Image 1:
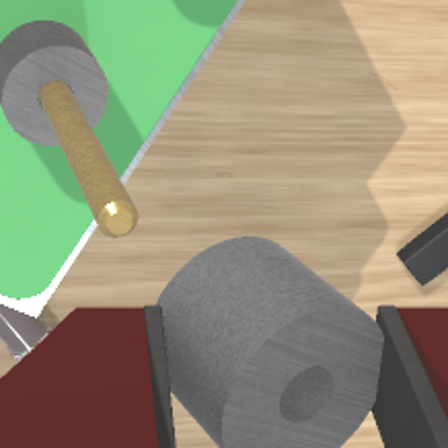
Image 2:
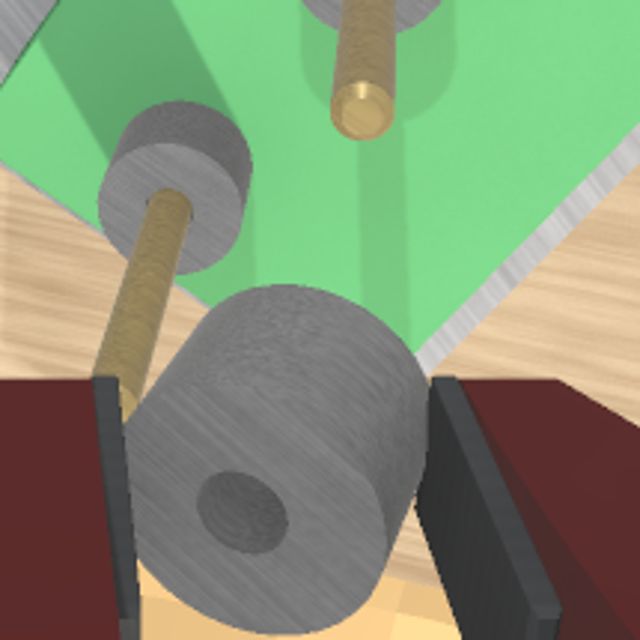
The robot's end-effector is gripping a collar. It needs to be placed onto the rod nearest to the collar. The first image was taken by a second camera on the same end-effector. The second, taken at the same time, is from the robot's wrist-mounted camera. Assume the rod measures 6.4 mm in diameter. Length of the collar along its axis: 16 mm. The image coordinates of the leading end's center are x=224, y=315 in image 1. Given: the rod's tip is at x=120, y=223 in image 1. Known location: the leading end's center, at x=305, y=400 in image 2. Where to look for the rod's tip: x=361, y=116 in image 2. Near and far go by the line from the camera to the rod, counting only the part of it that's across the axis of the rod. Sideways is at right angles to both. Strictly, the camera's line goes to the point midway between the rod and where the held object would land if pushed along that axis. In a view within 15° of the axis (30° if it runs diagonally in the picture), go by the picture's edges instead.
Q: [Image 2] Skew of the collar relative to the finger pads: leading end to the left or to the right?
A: Right
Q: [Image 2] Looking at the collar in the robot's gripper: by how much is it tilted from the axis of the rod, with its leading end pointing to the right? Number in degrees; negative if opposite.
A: 13
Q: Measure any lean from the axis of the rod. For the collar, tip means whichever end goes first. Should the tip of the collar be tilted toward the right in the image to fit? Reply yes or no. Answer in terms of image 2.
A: no
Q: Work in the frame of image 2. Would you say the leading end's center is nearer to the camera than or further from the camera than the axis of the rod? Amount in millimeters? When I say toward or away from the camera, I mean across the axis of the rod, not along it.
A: 8.5 mm further
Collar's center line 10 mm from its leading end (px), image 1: x=274, y=363
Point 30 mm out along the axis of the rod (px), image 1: x=177, y=337
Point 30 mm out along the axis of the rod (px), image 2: x=352, y=259
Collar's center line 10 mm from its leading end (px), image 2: x=267, y=468
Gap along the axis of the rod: 38.6 mm
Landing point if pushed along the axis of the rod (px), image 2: x=327, y=190
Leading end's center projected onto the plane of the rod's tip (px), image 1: x=138, y=171
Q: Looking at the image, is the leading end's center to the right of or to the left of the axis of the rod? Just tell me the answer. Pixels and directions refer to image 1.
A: Right
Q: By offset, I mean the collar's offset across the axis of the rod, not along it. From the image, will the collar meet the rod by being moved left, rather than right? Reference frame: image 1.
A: Yes
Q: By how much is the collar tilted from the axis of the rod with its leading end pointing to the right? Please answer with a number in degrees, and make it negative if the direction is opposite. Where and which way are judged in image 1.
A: -12
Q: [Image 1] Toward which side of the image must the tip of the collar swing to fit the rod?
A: Right
